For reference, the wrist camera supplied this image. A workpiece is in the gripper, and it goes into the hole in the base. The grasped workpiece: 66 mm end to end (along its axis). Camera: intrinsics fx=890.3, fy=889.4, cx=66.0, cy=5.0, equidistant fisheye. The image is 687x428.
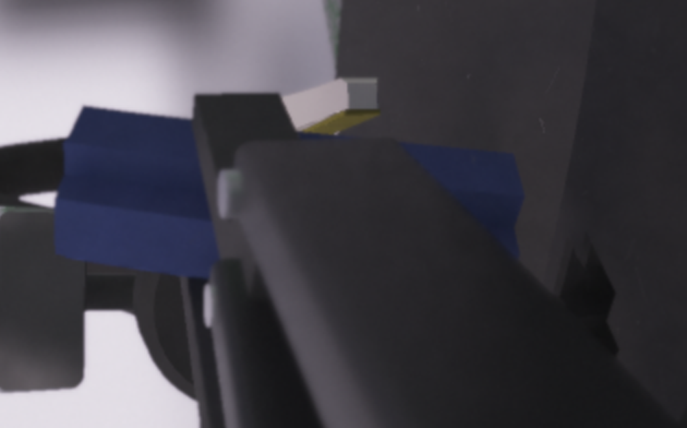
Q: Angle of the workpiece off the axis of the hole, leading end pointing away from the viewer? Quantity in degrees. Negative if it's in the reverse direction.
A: -1
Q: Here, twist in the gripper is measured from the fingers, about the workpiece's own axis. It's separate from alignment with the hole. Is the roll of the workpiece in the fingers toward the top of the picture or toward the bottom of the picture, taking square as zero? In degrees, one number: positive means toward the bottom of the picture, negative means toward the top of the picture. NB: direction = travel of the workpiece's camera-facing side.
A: 0
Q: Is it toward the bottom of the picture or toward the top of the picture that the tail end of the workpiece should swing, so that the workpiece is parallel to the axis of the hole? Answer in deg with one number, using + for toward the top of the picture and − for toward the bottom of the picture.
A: -11
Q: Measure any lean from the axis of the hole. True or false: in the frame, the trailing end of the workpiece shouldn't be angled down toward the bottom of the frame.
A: False
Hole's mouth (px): (582, 320)
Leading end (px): (500, 233)
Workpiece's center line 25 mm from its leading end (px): (341, 217)
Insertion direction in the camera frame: [0.98, -0.07, -0.16]
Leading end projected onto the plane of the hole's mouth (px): (584, 222)
